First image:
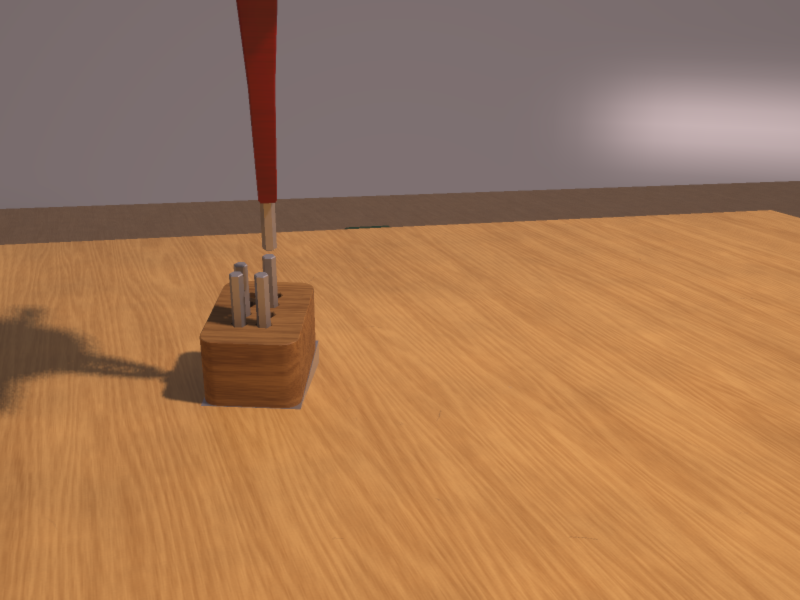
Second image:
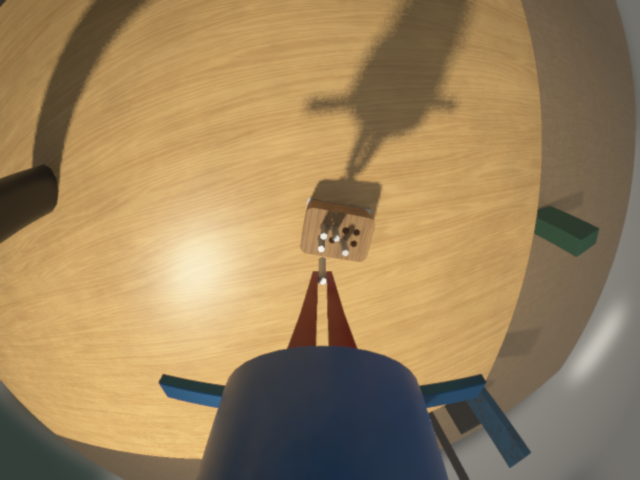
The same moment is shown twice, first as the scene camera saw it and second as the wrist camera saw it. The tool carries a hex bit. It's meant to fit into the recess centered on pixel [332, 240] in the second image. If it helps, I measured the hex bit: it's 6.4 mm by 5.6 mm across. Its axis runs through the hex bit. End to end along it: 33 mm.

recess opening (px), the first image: (267, 314)
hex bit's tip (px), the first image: (269, 248)
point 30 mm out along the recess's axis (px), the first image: (264, 255)
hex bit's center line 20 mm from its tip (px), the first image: (267, 206)
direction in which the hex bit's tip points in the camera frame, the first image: [-0.01, 0.90, 0.44]
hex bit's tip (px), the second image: (322, 260)
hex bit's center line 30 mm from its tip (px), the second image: (322, 279)
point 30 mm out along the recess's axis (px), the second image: (333, 253)
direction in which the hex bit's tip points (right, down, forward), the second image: [0.00, -0.37, 0.93]
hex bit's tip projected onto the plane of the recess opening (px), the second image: (322, 242)
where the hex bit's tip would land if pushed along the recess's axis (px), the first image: (273, 323)
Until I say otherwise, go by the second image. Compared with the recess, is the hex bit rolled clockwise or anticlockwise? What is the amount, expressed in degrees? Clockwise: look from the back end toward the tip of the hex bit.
Unclear from this view: probably between 4 degrees anticlockwise and 37 degrees anticlockwise. I'd look again from closer, or from another side.
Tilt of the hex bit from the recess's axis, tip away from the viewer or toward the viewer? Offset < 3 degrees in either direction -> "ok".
ok
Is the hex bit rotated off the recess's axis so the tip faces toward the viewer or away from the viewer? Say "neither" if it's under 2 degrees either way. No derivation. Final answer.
neither
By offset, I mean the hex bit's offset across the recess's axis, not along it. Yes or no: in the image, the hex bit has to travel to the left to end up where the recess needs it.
No
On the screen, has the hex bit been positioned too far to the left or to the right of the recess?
It has been positioned too far to the left.
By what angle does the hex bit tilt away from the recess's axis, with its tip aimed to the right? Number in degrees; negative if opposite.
0
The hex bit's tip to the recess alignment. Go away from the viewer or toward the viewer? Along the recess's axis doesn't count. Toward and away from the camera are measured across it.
toward
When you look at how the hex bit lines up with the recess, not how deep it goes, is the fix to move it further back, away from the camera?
No
